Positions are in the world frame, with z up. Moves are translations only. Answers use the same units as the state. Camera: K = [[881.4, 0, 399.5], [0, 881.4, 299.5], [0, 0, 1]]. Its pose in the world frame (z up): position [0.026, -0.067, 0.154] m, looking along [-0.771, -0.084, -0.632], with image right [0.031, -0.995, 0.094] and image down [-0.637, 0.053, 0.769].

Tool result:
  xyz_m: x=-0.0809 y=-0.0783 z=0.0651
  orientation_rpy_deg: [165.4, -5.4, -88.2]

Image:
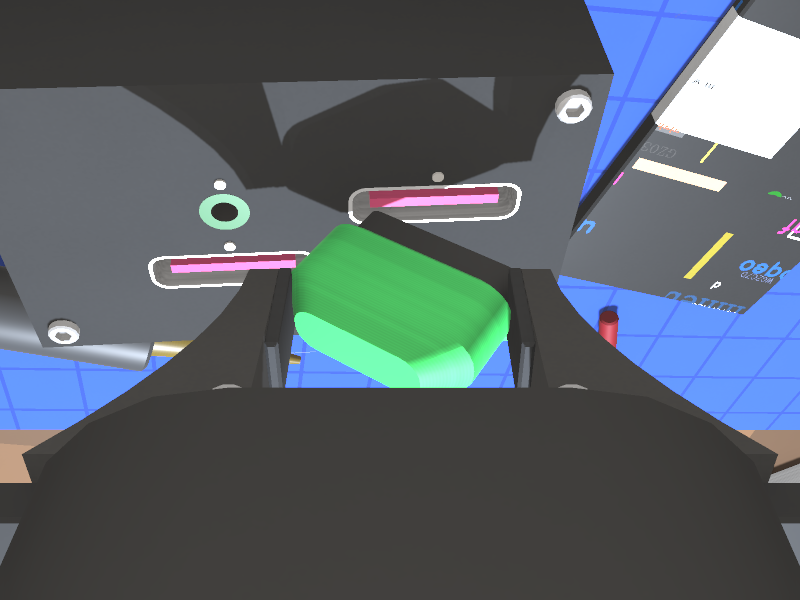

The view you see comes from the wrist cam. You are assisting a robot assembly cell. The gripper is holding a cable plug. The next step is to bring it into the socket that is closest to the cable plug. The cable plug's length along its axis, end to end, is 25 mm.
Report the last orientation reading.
[165.4, -5.4, -88.2]
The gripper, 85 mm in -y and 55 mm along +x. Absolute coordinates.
x=-0.0259 y=-0.1633 z=0.0651
